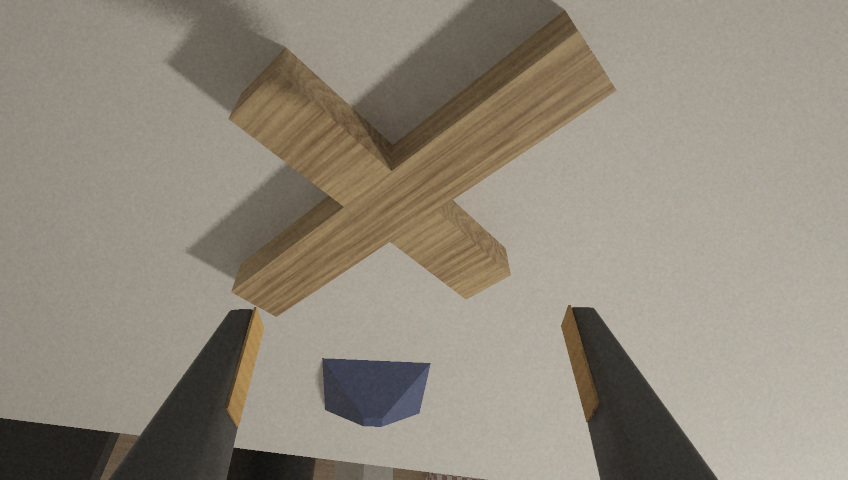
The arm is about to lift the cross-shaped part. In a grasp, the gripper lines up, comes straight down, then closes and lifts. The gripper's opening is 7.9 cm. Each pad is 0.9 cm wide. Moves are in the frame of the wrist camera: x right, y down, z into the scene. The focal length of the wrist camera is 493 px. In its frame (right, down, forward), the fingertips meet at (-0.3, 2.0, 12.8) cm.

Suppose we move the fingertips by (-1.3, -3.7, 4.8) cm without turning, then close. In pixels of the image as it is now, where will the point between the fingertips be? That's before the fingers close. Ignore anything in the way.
(379, 191)

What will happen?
It's held firmly, and lifts cleanly.
